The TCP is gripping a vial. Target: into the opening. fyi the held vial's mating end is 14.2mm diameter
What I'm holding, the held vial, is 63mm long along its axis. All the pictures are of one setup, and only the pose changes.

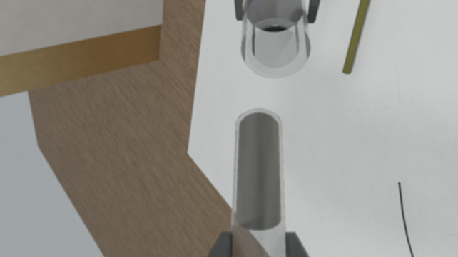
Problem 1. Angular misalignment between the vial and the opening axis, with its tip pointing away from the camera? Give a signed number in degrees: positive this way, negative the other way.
-5.7
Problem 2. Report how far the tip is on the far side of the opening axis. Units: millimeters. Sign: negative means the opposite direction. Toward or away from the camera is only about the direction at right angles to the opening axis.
9.8
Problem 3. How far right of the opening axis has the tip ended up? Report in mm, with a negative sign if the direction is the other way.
-5.4
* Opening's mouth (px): (275, 50)
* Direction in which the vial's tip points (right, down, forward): [0.00, -0.81, 0.58]

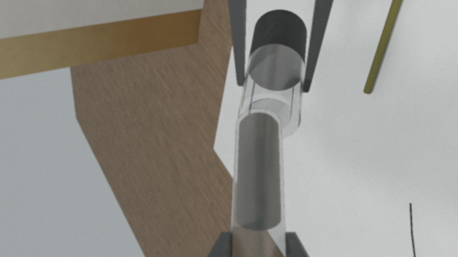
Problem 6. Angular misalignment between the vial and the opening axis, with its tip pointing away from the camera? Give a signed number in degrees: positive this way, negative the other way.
-3.3
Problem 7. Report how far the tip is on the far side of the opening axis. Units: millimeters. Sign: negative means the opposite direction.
-16.3
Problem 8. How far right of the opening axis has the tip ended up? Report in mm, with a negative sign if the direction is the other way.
-3.2
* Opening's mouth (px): (269, 118)
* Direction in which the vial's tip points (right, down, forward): [0.00, -0.81, 0.58]

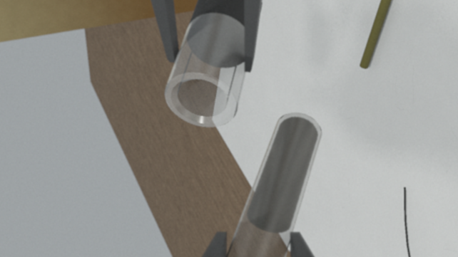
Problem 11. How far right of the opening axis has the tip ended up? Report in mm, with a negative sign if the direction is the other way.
30.8
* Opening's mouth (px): (201, 102)
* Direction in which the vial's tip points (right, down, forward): [0.28, -0.77, 0.57]

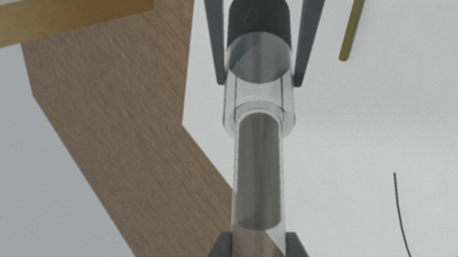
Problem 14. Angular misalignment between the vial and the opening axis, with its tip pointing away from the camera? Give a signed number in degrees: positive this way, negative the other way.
0.4
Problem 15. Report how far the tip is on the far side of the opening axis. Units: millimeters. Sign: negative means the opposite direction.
0.0
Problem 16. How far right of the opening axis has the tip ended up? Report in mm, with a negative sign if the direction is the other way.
0.0
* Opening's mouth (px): (258, 122)
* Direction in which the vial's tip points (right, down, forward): [0.00, -0.81, 0.58]

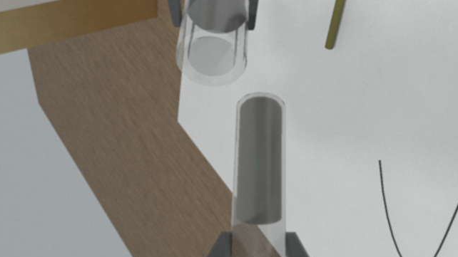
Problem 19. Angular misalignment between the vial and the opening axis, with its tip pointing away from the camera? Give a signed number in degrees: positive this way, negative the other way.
-13.8
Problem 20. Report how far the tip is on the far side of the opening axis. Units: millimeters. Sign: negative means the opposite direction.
-2.9
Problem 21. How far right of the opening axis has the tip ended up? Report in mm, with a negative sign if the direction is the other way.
15.8
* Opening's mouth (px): (211, 60)
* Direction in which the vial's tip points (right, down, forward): [0.02, -0.92, 0.39]

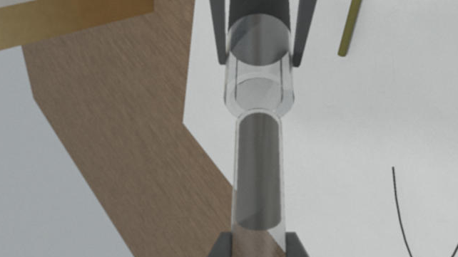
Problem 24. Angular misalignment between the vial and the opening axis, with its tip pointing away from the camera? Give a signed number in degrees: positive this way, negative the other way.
0.0
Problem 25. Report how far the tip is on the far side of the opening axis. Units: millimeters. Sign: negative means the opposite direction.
0.0
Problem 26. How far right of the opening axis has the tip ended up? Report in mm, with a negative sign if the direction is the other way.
0.0
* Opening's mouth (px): (258, 100)
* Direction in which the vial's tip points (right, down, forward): [0.00, -0.81, 0.58]

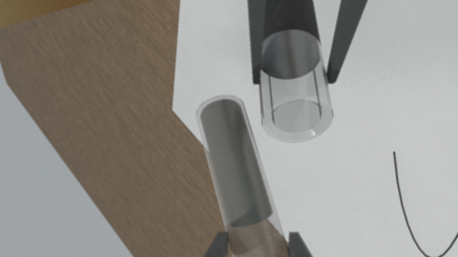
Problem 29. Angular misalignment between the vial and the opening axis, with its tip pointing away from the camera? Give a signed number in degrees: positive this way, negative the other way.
-11.2
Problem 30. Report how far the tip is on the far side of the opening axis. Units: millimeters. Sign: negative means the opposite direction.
-12.1
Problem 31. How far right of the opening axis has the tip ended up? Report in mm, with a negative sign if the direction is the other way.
-22.9
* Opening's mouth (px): (297, 120)
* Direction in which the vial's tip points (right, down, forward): [-0.27, -0.89, 0.36]

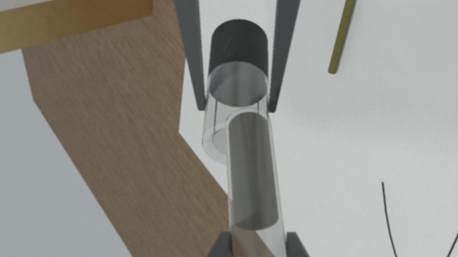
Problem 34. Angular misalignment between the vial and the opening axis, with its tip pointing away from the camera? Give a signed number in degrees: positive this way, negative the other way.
-0.4
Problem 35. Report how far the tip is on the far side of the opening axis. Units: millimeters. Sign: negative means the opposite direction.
-14.9
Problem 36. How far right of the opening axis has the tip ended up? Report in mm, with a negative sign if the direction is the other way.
3.7
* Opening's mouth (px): (235, 145)
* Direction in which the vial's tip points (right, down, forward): [-0.07, -0.82, 0.57]
